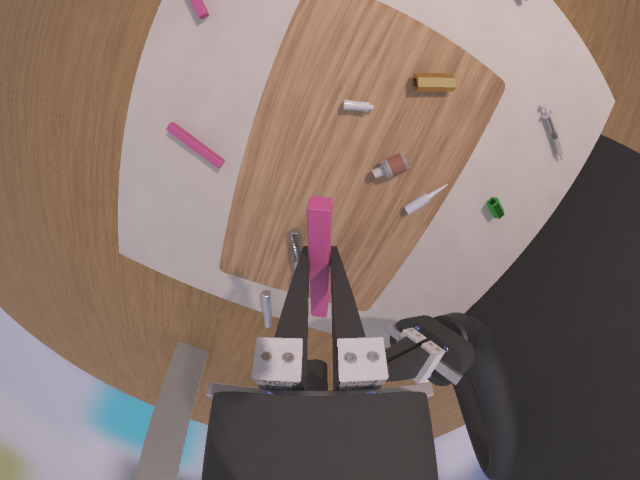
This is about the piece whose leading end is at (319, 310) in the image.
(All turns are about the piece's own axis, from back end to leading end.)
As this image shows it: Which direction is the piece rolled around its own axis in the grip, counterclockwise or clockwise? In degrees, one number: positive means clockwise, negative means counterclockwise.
9.1
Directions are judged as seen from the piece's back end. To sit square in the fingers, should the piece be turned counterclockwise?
Yes
